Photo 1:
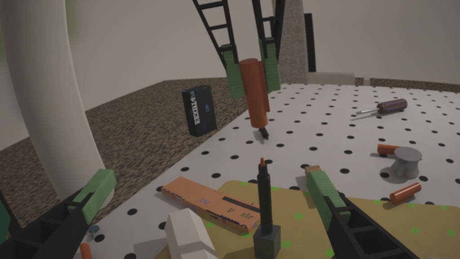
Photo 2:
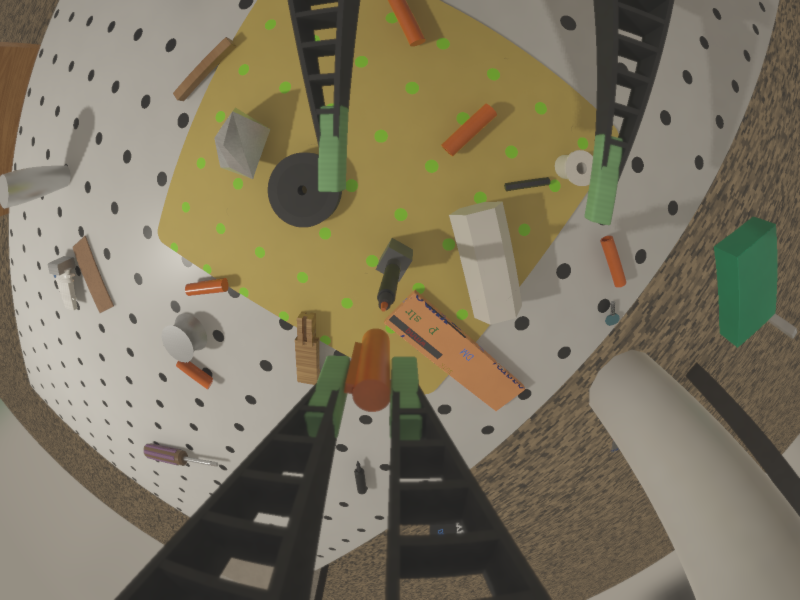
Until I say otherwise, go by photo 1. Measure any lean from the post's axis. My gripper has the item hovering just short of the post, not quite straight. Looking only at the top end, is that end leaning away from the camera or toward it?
Toward the camera.

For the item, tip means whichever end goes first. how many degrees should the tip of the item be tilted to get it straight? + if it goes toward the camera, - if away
+9°

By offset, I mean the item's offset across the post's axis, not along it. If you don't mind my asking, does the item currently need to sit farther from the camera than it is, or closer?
closer

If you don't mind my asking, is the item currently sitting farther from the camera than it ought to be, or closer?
farther

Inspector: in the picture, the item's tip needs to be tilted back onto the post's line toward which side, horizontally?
Left

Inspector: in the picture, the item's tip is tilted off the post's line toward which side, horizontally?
Right
